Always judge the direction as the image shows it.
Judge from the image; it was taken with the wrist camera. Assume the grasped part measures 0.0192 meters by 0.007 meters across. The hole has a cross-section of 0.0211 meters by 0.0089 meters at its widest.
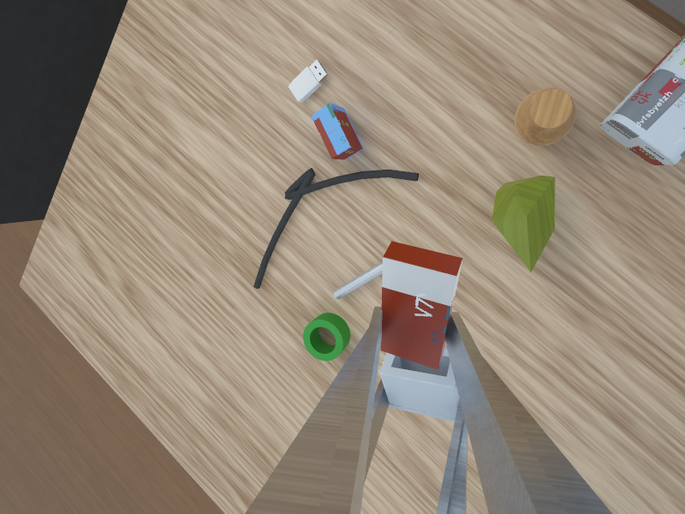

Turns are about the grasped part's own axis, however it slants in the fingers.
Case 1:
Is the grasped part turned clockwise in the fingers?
Yes
